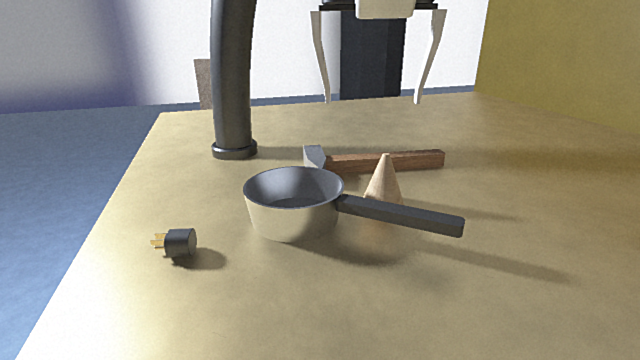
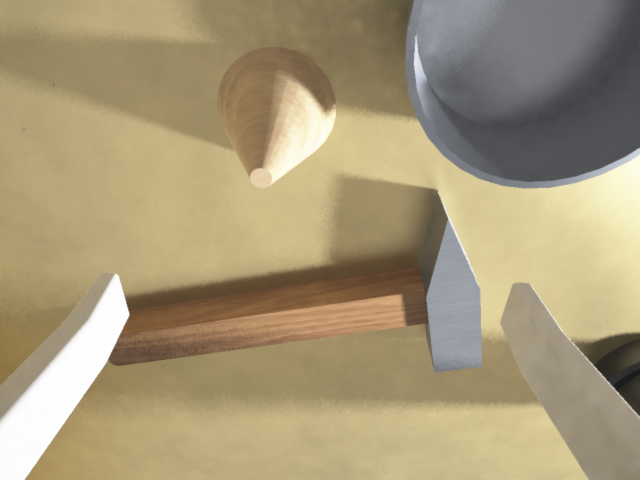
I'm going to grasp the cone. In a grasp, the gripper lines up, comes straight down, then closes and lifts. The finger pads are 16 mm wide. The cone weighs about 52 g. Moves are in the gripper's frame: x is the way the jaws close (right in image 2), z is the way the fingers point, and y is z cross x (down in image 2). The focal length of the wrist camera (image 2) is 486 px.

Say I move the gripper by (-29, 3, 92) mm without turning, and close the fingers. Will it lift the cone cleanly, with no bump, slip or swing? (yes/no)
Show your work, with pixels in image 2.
Open fingertips: (130, 157) and (373, 163)
Their height above the table: 52 mm
Way in: clear.
The fingers overlap it by 24 mm from their tips.
Width at the pads: 24 mm
Once gripped, the pads press on it about 20° from head-on.
Weight: about 52 g
Center of mass: (273, 125), 4 mm horizontally from the middle of where it's gripped
The pads can hold that.
Answer: yes

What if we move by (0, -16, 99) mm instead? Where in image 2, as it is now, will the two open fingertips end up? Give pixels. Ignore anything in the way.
(194, 109) and (444, 115)

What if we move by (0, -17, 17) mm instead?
(131, 211) and (501, 220)

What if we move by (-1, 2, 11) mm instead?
(133, 277) and (488, 285)

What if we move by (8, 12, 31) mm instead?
(184, 261) and (491, 269)

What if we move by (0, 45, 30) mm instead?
(175, 331) and (452, 337)
